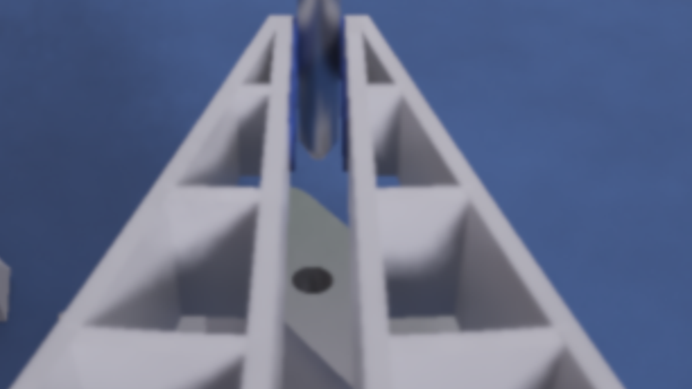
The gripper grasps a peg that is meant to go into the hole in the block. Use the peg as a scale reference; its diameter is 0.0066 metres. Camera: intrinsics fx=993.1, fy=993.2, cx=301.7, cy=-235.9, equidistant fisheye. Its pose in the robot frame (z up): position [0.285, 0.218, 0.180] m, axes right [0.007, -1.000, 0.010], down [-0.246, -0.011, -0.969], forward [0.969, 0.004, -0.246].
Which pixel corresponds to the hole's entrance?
[312, 280]
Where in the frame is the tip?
[318, 155]
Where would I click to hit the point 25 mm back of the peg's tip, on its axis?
[318, 30]
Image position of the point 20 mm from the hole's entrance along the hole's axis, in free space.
[314, 202]
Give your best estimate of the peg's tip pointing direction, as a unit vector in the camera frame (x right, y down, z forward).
[0.01, 0.95, 0.30]
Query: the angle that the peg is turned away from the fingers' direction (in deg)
89.6 degrees
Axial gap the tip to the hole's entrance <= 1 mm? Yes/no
No
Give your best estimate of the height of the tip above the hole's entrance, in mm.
37.4 mm
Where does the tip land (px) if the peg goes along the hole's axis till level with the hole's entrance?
[314, 310]
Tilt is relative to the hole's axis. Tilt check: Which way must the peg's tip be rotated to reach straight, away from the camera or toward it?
The tip must be rotated 3.2° toward the camera.
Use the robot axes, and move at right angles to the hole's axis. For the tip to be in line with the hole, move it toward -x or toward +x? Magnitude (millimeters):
+x, 8.4 mm
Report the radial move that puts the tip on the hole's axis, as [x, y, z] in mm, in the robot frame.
[8.4, 0.4, 0.0]
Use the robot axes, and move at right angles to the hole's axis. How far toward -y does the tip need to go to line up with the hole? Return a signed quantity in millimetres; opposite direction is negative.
-0.4
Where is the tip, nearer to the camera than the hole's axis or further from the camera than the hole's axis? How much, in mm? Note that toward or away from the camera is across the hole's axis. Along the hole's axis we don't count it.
Nearer, 8.4 mm
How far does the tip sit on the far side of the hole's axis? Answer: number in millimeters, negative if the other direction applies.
-8.4
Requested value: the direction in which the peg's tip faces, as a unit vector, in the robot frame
[0.06, -0.02, -1.00]
